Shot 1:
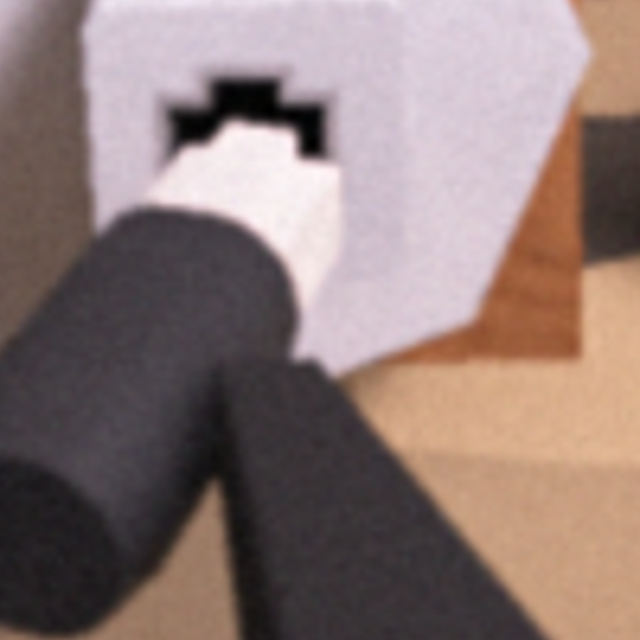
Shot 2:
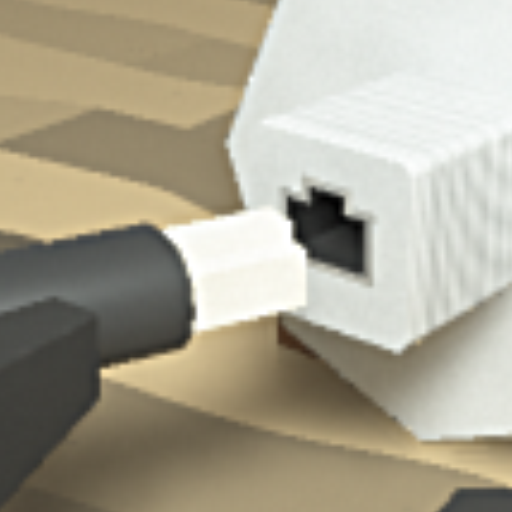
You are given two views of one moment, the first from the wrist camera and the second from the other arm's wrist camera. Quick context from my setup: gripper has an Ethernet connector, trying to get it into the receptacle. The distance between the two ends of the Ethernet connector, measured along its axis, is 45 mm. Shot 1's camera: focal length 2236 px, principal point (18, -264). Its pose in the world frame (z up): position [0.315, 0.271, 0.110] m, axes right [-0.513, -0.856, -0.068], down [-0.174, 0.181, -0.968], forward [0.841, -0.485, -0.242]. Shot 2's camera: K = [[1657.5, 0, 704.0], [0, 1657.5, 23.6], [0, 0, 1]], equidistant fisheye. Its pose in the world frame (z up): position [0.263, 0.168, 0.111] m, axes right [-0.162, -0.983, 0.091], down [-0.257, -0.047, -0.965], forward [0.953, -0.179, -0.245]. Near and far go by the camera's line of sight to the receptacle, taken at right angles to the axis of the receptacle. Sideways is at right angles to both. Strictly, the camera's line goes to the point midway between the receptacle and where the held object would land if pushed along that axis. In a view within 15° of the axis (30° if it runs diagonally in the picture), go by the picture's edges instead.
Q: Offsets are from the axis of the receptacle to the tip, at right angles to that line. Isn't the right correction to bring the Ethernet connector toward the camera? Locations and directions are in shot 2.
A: No
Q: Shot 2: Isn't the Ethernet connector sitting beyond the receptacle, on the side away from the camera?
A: No
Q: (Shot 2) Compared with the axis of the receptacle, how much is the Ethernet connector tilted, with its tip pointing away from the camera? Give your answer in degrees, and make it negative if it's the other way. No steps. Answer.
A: -17
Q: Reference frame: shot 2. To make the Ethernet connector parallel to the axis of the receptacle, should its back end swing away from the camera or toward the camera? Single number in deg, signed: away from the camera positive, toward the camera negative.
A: -17
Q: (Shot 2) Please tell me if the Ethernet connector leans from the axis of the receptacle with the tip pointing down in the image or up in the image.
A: down
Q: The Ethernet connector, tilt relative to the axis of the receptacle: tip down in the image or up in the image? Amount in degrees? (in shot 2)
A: down, 11°
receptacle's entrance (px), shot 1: (247, 146)
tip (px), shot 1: (265, 195)
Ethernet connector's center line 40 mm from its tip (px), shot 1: (51, 494)
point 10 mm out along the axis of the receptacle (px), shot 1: (251, 203)
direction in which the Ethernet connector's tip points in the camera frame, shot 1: [0.41, -0.26, 0.88]
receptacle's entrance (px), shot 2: (325, 236)
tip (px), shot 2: (281, 259)
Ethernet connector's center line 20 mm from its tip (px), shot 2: (125, 294)
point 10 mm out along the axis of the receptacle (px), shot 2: (272, 261)
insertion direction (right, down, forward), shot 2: [0.43, -0.18, 0.88]
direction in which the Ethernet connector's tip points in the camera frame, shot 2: [0.71, -0.12, 0.69]
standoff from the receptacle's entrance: 10 mm
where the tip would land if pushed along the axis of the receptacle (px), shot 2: (332, 235)
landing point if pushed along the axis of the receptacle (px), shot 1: (260, 141)
